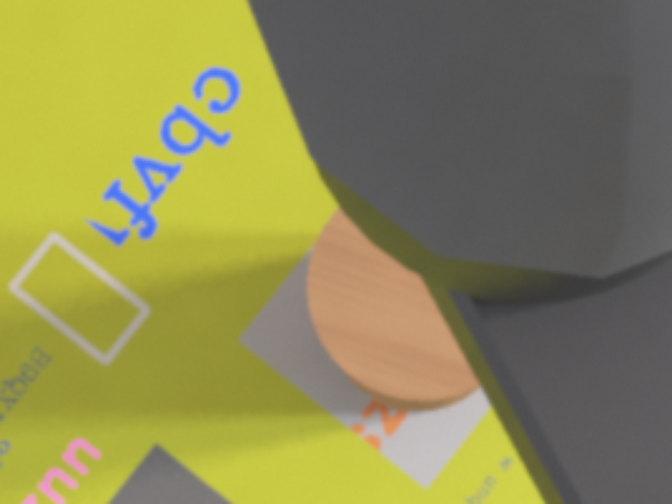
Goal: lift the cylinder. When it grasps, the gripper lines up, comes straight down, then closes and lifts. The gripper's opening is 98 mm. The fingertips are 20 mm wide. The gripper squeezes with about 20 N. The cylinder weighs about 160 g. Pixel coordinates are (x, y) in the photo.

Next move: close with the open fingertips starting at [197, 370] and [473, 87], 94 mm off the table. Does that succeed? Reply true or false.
false
